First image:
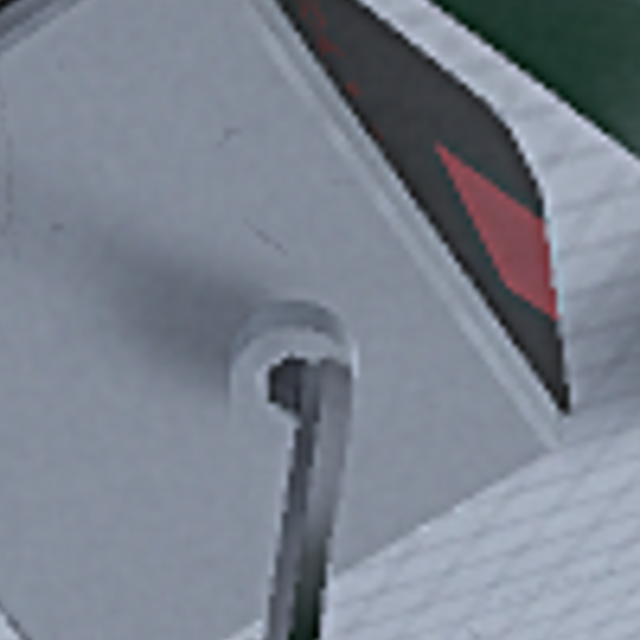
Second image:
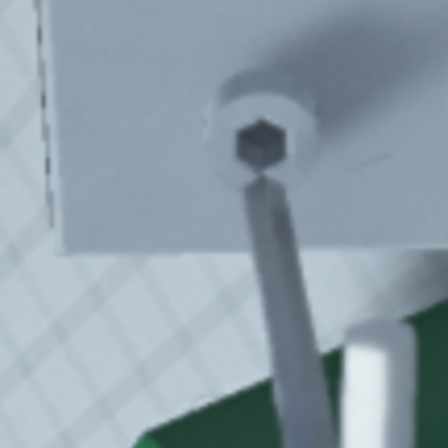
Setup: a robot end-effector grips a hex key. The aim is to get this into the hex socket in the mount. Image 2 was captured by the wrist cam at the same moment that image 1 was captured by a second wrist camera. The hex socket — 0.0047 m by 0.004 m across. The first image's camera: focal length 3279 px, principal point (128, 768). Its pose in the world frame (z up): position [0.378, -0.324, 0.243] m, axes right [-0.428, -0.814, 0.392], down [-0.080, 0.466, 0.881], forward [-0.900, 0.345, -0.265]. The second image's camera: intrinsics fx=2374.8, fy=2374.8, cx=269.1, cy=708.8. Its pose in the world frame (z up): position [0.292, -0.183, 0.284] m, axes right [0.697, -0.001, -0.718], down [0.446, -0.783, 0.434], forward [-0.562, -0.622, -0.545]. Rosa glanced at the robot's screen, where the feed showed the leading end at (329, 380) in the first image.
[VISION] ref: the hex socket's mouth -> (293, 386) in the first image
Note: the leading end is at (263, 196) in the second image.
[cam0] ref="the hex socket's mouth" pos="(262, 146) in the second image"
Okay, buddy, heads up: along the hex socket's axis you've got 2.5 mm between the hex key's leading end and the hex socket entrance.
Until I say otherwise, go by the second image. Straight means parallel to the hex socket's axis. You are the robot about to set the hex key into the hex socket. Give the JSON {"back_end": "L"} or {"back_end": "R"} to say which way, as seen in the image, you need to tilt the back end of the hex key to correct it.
{"back_end": "L"}
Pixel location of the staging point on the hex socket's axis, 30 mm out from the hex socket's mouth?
(278, 334)
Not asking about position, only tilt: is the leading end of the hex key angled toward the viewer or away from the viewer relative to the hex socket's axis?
away
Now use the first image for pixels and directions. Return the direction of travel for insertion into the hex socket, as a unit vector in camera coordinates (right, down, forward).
[0.06, -0.53, 0.85]
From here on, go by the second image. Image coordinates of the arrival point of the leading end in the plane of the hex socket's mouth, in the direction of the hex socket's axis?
(262, 181)
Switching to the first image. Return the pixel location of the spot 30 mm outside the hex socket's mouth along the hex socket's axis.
(287, 591)
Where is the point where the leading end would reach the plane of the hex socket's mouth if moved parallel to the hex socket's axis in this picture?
(329, 364)
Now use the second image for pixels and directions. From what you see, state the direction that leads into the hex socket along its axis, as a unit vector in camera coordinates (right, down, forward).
[-0.04, -0.62, 0.78]
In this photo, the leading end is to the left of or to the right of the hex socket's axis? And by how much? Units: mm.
left, 0.2 mm
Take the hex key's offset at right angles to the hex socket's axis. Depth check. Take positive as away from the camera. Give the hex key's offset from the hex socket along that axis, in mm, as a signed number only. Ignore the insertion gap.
+3.0
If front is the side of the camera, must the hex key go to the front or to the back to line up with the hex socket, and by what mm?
To the front, 3.0 mm.
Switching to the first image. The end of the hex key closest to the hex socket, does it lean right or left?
It leans right.
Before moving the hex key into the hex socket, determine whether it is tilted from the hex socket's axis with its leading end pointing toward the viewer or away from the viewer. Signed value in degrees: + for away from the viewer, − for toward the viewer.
1
